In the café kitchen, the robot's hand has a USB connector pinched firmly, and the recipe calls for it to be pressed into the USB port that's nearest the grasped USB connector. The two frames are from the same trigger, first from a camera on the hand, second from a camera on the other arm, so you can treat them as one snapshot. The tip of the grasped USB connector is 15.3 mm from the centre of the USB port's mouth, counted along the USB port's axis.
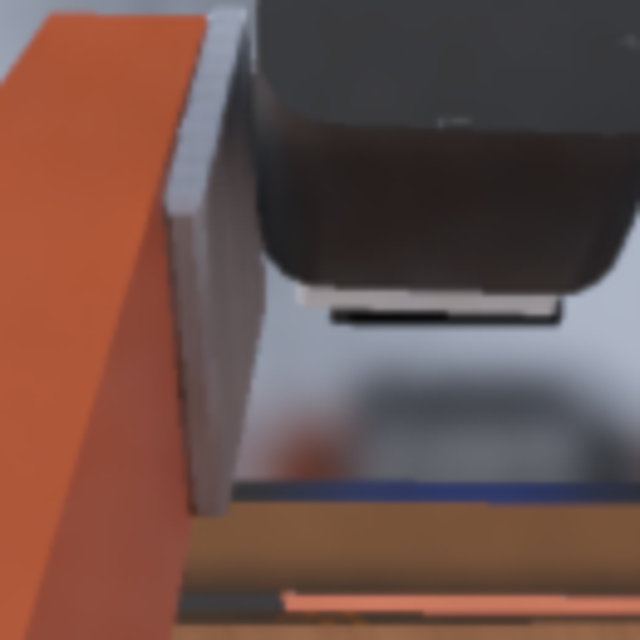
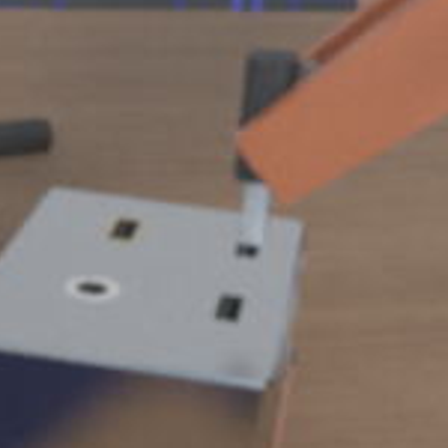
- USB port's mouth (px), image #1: [446, 282]
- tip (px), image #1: [427, 265]
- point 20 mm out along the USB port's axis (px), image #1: [424, 171]
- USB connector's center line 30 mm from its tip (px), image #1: [468, 52]
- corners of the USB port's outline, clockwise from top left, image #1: [331, 238], [563, 240], [562, 327], [328, 325]
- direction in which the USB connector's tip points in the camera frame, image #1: [-0.10, 0.27, 0.96]
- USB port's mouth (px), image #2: [229, 308]
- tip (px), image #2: [253, 237]
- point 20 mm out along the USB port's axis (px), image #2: [239, 211]
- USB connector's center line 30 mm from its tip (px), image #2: [271, 81]
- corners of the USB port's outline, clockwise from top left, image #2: [221, 293], [245, 297], [237, 322], [212, 319]
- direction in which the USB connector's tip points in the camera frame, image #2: [-0.10, 0.97, 0.23]
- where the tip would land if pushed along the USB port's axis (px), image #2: [245, 310]
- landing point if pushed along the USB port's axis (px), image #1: [443, 342]
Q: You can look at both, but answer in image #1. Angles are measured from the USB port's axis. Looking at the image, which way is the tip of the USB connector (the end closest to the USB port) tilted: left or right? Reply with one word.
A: left
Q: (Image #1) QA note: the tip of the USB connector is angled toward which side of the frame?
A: Left
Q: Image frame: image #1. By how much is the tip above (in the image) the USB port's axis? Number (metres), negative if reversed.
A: -0.003
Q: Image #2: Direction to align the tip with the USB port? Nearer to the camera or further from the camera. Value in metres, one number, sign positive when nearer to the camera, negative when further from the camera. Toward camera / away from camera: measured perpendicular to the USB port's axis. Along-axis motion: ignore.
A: 0.000
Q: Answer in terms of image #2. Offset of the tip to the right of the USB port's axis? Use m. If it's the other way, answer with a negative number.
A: 0.003
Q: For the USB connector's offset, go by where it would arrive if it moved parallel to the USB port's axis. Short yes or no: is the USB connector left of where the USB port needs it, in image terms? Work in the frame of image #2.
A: No
